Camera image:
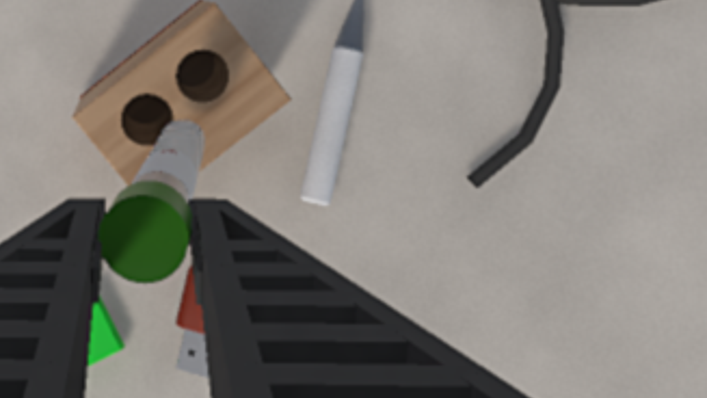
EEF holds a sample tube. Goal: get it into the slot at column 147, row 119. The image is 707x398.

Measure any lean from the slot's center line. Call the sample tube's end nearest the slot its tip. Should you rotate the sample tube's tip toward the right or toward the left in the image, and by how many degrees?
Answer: Toward the left, 7°

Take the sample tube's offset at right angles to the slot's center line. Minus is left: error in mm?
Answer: 9 mm

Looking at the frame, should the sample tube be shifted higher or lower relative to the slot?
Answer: Higher
